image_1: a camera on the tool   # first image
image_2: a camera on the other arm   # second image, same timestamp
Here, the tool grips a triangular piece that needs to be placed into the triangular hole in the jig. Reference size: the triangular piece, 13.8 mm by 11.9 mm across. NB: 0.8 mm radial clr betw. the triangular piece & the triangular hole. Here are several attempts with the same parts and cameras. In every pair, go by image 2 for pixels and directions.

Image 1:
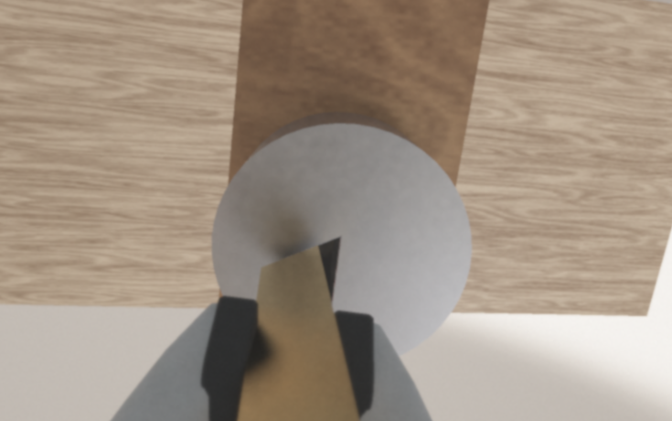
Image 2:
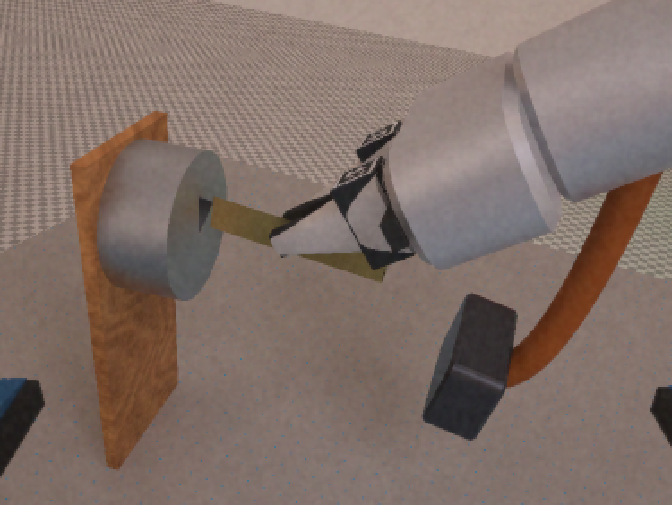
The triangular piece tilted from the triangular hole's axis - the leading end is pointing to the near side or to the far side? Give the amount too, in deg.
Far side, 1.1°
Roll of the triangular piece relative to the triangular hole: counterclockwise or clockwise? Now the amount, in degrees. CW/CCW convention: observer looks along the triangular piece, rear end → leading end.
Clockwise, 2.4°
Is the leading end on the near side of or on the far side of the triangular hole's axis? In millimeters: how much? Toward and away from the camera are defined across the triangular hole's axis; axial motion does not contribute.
Far side, 4.0 mm
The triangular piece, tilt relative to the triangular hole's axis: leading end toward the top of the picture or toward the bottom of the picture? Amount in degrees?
Up, 6.7°

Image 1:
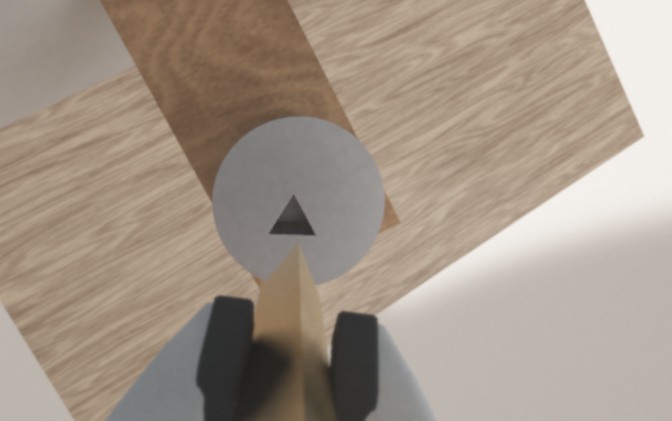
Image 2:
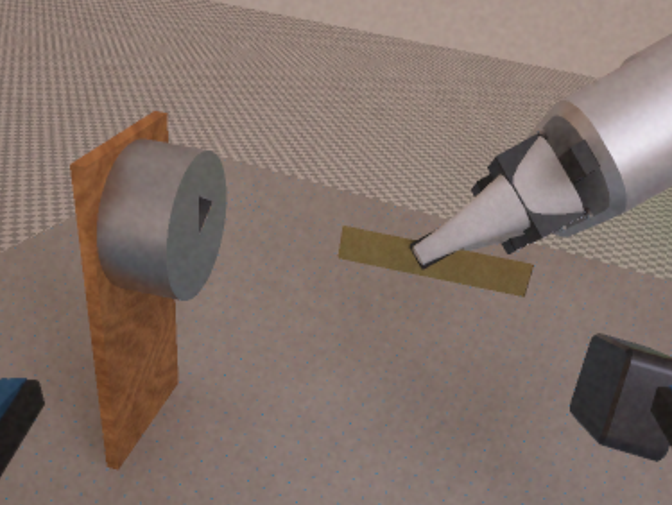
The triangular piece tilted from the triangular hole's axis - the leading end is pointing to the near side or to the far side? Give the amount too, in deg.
Near side, 2.5°
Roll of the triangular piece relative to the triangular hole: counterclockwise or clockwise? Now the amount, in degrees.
Clockwise, 6.9°
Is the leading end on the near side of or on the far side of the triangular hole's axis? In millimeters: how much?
Far side, 2.1 mm
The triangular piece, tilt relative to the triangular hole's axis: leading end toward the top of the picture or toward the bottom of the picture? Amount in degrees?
Up, 0.8°

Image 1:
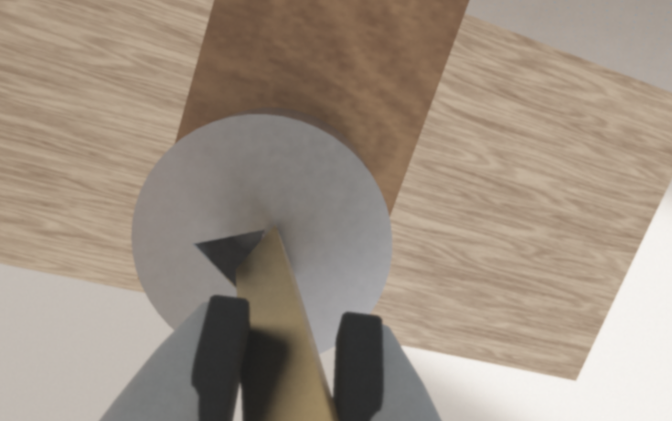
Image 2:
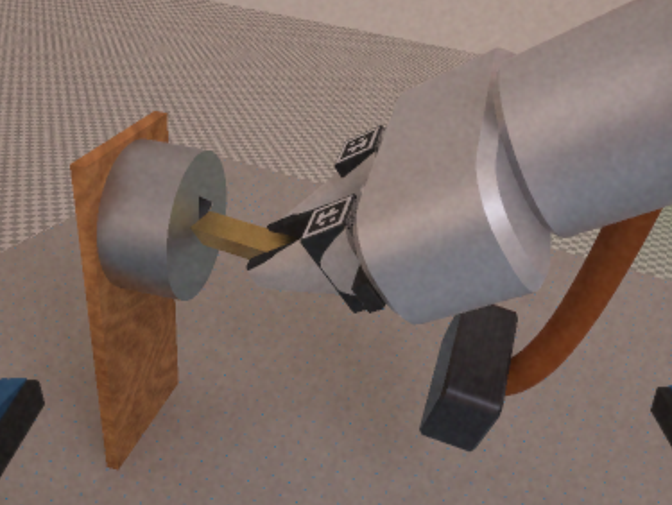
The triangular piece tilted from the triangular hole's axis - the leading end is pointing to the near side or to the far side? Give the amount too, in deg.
Far side, 10.1°
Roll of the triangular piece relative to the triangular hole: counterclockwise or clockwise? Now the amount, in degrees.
Counterclockwise, 36.5°
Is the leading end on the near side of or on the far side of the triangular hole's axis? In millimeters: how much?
Near side, 5.1 mm
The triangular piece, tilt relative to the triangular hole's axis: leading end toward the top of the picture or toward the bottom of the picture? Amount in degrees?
Up, 5.7°

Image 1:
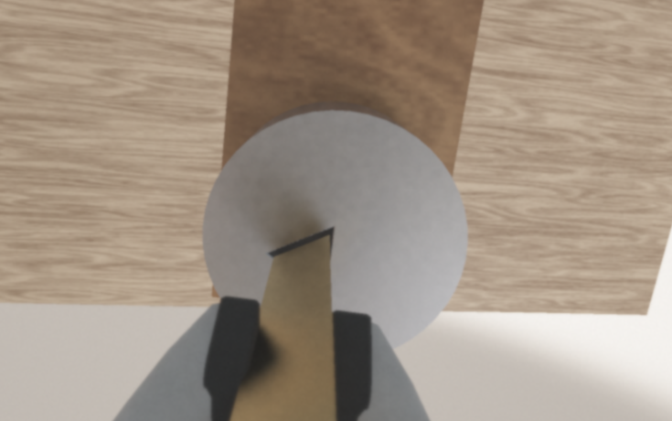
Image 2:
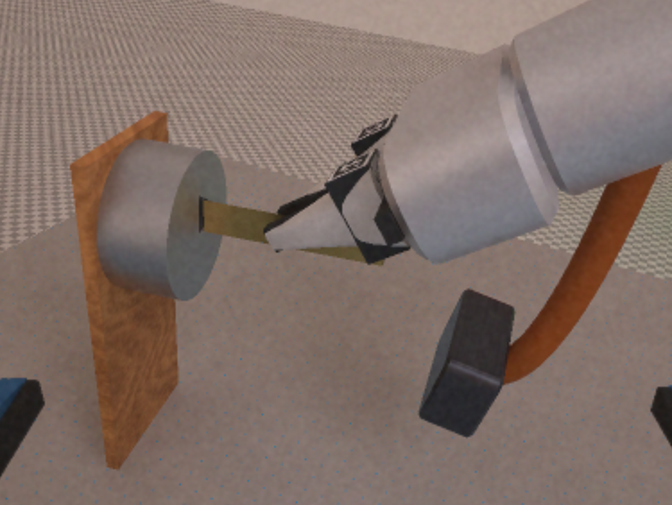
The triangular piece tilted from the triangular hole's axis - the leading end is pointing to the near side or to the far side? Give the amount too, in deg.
0.0°
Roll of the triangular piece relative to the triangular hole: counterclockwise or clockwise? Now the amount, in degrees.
0.0°
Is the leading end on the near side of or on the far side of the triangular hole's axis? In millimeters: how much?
0.0 mm
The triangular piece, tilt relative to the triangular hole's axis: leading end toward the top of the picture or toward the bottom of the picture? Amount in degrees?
0.0°

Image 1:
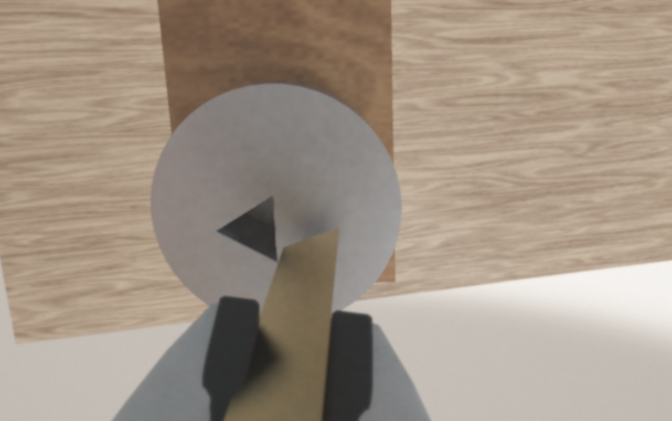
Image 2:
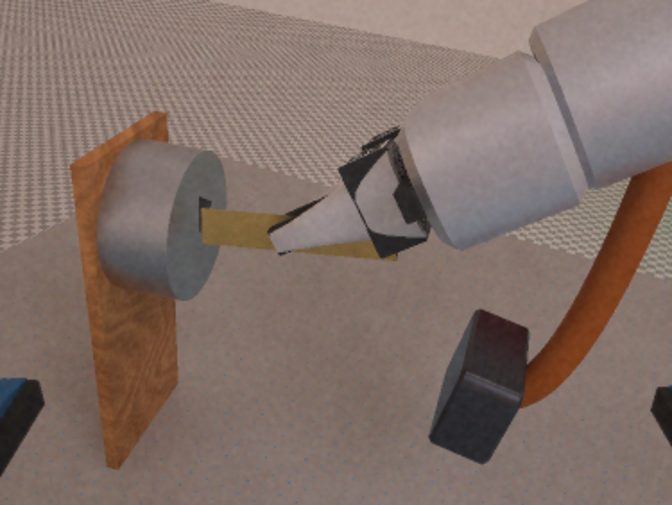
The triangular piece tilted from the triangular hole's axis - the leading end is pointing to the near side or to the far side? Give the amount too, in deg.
Near side, 1.8°
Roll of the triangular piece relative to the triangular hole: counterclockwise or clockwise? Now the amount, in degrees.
Clockwise, 9.3°
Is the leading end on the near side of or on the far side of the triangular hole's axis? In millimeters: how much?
Near side, 14.9 mm
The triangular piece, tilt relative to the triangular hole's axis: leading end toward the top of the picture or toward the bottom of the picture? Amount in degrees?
Down, 5.7°
